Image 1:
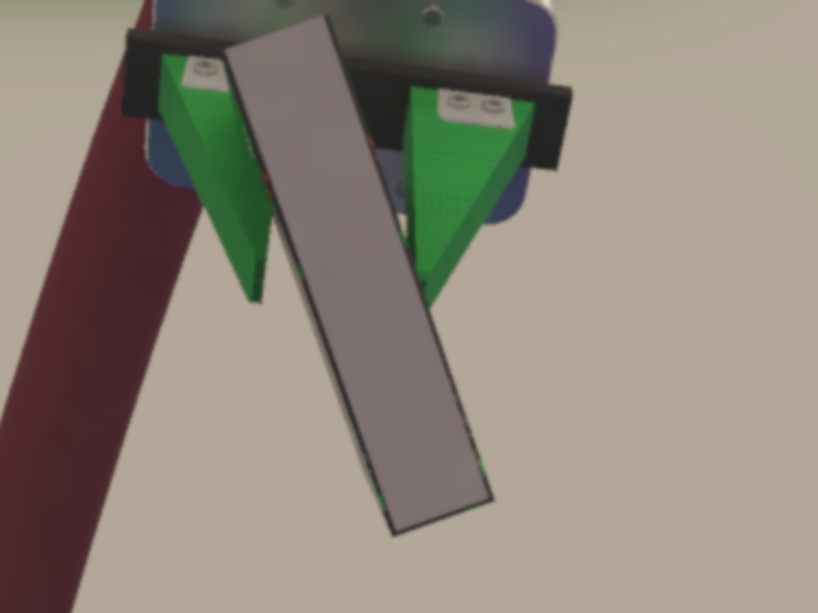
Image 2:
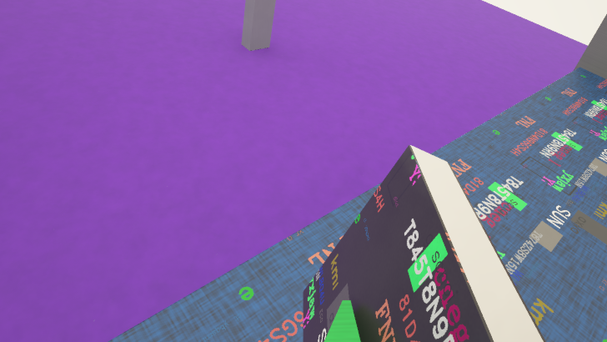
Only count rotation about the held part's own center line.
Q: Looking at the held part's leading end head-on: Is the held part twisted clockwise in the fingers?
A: No
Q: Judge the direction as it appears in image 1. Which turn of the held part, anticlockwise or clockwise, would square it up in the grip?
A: Clockwise
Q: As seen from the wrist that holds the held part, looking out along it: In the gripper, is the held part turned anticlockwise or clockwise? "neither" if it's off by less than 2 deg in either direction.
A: Clockwise
